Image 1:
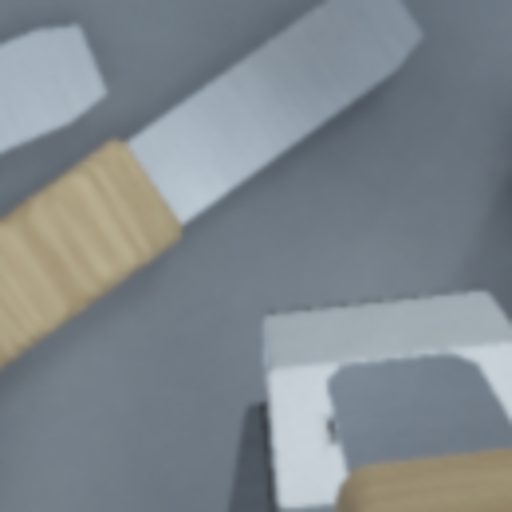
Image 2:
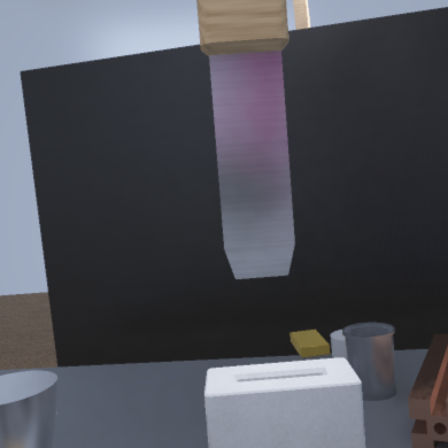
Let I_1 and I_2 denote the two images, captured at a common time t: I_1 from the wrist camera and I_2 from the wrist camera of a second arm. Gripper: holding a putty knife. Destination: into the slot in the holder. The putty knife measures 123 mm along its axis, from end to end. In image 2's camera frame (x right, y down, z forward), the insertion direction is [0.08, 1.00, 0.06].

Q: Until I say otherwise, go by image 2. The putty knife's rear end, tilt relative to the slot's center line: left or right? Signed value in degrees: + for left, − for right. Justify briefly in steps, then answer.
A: Tip at x=261, y=277
50 mm back along its center line: x=247, y=79
If it were straight, that would be at x=247, y=79
The difference has a component of 0.0 px left
At about 3.99 px/mm, that's 0.0 / 3.99 = 0.0 mm
Its rear end leans asin(0.0 / 50) = 0° that way
=> 0
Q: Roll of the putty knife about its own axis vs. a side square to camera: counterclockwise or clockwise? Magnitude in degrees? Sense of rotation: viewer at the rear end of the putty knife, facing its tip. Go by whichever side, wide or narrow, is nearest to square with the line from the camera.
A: Counterclockwise, 3°
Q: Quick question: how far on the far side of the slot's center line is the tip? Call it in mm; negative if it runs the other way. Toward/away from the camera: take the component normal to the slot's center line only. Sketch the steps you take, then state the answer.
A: Image 2: tip at x=261, y=277, slot at x=279, y=374
Image 1: tip at x=396, y=360, slot at x=404, y=425
Let g be the gap along the axis, d the offset away from image 2's camera, and s the offset to the right in image 2
s ≈ -2.6 mm
In image 2 it looks 24.3 mm out along the axis: 0.94 g + 0.34 d = 24.3
In image 1 it looks -7.3 mm out along the axis: 0.27 g - 0.91 d + 0.31 s = -7.3
Solving: g = 21.0 mm, d = 13.4 mm
=> 13.4
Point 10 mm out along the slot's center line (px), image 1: x=412, y=446
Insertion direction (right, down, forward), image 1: [-0.07, 0.08, 0.99]
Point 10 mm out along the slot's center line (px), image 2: x=276, y=332
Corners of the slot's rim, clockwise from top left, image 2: x=236, y=375, x=321, y=368, x=323, y=373, x=236, y=380
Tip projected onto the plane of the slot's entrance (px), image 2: x=267, y=357
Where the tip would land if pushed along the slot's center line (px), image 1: x=381, y=323
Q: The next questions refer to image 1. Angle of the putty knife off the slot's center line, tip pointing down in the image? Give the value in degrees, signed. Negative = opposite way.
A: 0
